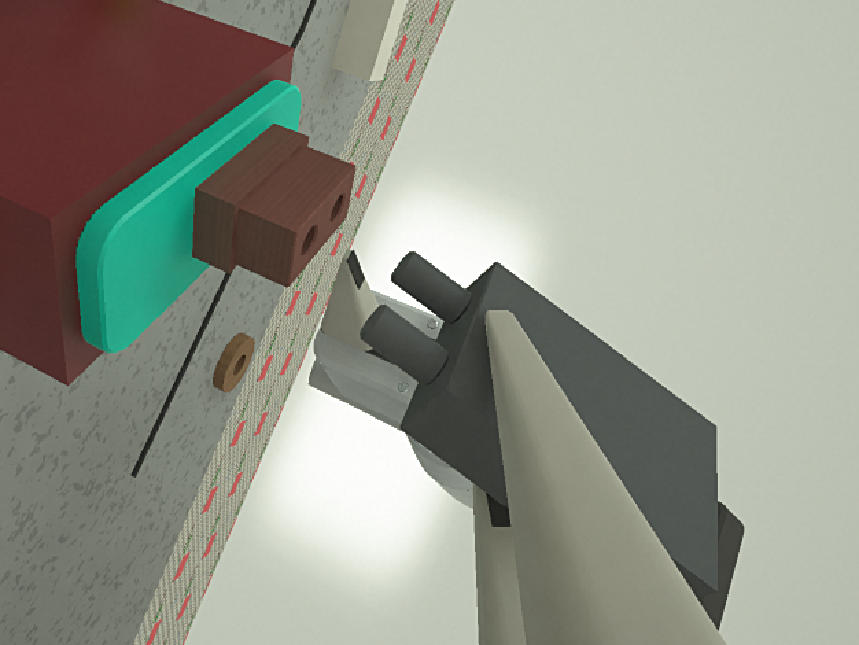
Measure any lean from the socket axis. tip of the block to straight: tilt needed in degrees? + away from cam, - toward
+17°
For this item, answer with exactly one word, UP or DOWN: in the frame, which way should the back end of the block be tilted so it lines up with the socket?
UP
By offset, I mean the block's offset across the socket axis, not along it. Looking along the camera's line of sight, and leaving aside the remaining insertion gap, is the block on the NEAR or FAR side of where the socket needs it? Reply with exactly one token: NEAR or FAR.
NEAR
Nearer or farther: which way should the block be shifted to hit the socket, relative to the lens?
Farther
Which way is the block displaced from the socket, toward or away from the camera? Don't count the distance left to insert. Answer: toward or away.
toward
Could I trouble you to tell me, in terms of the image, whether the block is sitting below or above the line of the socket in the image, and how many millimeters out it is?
Below, 8.0 mm
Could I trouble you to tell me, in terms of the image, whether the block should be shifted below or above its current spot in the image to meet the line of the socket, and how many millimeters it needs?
Above, 8.0 mm
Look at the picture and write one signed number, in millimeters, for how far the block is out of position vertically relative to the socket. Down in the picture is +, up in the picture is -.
+8.0 mm
